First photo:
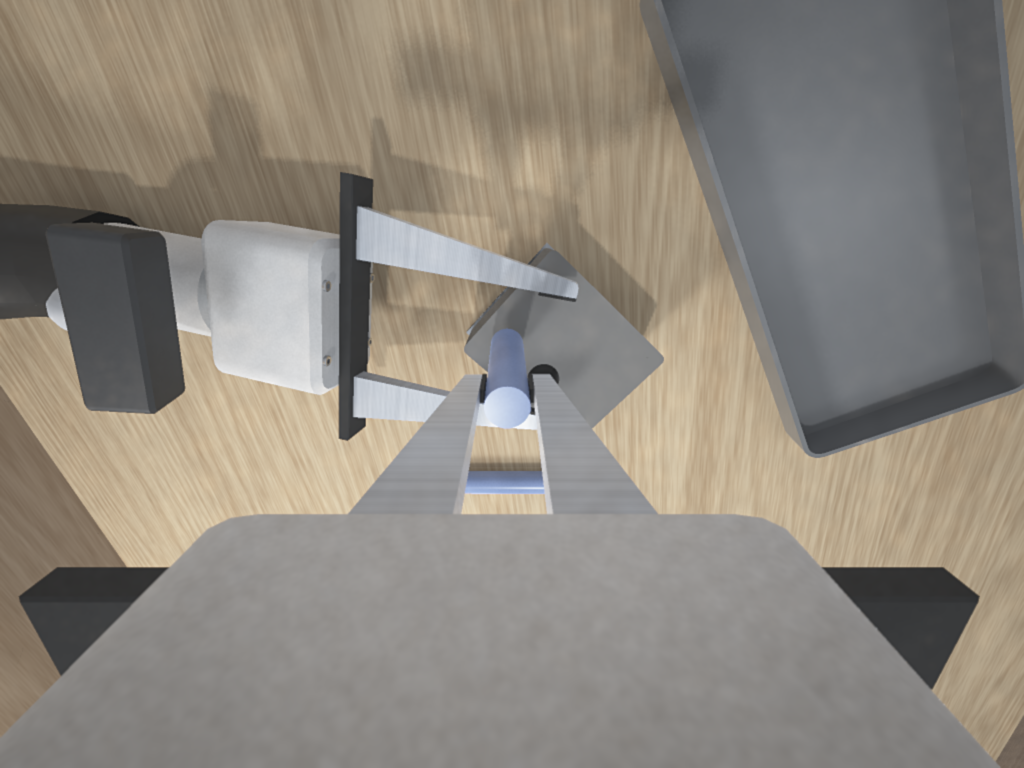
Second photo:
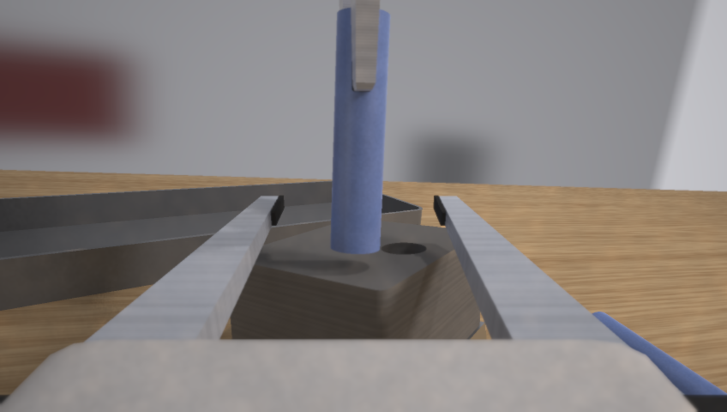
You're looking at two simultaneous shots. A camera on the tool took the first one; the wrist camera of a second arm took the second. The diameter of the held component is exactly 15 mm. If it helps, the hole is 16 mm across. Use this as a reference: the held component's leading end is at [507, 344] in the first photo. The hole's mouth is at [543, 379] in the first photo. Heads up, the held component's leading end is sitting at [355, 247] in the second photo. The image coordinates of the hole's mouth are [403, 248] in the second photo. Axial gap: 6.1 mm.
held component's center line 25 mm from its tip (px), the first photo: [507, 362]
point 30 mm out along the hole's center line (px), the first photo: [548, 401]
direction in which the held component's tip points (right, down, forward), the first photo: [-0.01, -0.39, 0.92]
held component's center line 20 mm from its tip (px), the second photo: [357, 181]
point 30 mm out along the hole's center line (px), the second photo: [402, 162]
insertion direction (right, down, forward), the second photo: [0.03, 0.99, 0.17]
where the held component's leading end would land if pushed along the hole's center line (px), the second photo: [355, 267]
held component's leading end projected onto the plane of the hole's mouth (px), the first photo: [507, 341]

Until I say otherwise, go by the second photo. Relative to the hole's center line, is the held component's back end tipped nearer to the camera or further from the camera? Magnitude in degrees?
1° further

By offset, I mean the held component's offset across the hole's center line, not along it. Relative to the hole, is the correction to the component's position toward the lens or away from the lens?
Away from the lens

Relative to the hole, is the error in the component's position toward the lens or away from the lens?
Toward the lens
